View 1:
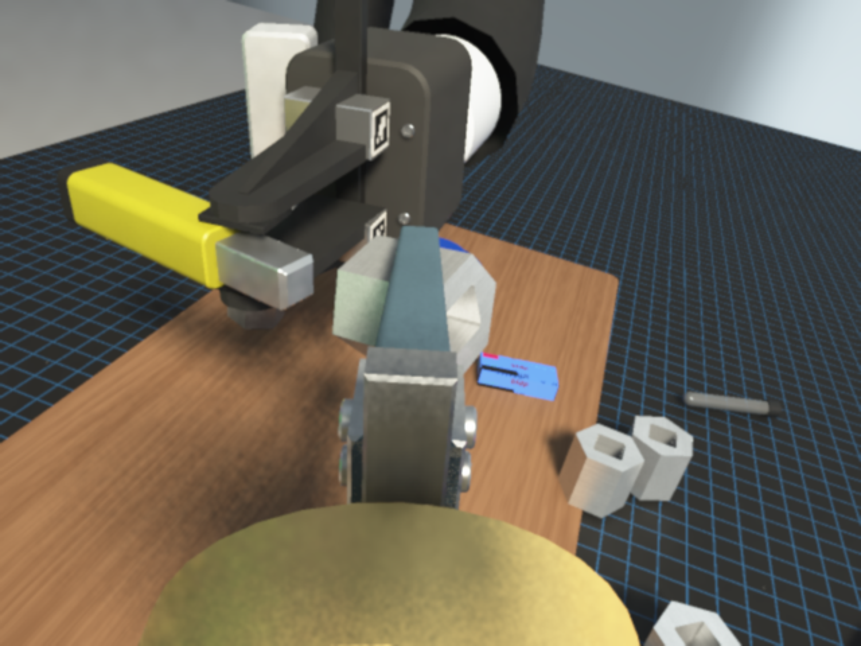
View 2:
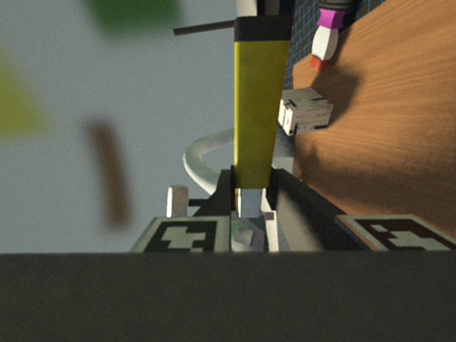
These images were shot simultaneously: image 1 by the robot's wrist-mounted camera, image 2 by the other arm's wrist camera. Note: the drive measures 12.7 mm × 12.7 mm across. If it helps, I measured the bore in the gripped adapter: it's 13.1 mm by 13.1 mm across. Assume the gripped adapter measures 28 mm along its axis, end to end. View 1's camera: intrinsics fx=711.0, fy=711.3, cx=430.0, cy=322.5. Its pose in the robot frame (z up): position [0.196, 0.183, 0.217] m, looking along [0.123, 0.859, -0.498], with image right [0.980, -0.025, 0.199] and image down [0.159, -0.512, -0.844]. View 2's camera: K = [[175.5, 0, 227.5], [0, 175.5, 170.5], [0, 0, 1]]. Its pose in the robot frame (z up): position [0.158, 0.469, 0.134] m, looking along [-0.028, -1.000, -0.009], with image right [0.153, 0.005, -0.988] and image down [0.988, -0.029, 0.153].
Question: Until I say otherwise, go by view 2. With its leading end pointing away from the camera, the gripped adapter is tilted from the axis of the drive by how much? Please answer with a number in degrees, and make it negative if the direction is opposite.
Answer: 2

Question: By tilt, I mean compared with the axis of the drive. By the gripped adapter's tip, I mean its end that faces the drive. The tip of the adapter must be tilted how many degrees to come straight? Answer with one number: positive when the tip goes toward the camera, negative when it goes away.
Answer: +2°

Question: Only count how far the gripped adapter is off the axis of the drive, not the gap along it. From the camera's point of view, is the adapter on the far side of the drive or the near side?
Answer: The near side

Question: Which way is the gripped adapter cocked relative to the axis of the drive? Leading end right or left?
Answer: Right

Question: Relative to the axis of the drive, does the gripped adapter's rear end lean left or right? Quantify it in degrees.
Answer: Left, 8 deg

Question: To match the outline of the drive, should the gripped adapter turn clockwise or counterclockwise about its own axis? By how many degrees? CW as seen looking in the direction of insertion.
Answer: Clockwise, 13 deg

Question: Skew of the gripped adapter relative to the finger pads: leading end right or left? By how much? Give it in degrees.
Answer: Right, 8 deg
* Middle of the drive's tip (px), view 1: [300, 284]
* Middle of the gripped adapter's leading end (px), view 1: [370, 296]
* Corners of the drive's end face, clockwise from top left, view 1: [285, 273], [313, 260], [314, 294], [287, 309]
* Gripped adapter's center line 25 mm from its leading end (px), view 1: [452, 317]
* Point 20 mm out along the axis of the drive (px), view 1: [358, 309]
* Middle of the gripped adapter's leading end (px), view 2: [244, 236]
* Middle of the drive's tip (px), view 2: [248, 211]
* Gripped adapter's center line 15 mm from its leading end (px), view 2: [241, 248]
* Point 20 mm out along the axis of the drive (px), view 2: [247, 230]
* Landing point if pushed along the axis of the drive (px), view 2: [245, 216]
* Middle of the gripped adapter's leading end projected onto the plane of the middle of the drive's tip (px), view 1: [311, 271]

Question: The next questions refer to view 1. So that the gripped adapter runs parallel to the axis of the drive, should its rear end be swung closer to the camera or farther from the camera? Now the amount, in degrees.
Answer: Farther, 4 deg

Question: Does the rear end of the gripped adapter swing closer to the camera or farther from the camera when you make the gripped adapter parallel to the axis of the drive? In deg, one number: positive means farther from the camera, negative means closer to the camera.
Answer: 4
